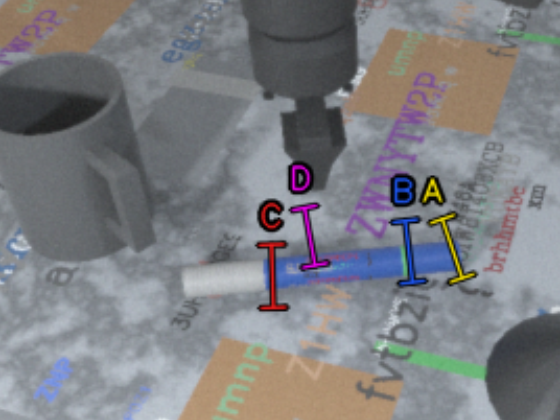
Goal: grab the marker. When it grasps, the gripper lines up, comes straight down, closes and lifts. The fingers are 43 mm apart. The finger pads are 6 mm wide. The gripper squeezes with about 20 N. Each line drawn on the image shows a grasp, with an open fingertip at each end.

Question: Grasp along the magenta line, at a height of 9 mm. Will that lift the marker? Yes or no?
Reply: No
